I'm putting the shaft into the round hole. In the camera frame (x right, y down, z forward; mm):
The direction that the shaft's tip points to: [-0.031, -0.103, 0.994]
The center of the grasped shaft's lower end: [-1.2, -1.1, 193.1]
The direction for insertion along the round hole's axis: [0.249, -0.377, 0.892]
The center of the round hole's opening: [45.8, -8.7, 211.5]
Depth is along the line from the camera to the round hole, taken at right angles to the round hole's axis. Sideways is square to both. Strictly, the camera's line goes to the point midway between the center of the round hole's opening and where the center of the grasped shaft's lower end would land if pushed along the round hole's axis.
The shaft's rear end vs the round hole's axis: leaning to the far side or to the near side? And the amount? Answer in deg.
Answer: 21.6° to the near side
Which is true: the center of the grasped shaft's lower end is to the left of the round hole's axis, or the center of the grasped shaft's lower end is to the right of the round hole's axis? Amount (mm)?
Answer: 38.5 mm left
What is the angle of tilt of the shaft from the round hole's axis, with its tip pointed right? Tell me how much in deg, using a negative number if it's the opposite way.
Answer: -9.2
